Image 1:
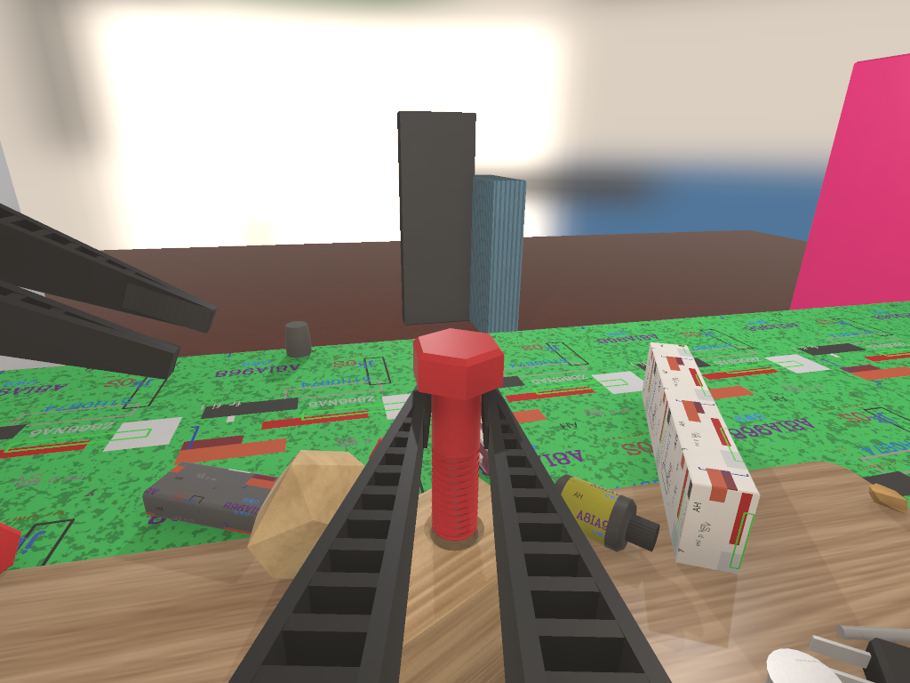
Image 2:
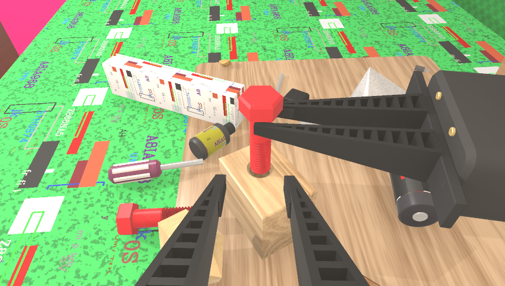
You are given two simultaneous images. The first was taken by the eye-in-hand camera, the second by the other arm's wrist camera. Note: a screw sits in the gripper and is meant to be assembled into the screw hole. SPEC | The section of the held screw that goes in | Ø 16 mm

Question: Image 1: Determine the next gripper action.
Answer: It's lined up and straight, so guide it straight in.
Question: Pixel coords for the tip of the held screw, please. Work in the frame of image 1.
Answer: (454, 525)
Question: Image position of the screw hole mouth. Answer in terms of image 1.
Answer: (454, 528)
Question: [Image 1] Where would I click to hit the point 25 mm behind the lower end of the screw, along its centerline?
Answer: (455, 463)
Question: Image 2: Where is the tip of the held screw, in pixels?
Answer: (260, 167)
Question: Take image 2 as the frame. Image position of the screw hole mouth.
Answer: (260, 168)
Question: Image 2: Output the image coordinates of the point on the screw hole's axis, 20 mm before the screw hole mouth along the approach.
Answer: (260, 149)
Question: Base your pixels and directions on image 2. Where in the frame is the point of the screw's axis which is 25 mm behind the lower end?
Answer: (260, 143)
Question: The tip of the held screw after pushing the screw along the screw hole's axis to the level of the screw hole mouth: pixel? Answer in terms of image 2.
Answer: (260, 168)
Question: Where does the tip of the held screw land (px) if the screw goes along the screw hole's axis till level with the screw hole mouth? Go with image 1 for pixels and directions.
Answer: (454, 528)
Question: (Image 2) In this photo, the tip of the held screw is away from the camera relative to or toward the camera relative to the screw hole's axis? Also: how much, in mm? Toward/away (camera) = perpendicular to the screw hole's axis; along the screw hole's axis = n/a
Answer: 0.0 mm
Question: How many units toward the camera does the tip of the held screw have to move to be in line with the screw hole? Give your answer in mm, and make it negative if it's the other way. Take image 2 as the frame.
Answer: 0.0
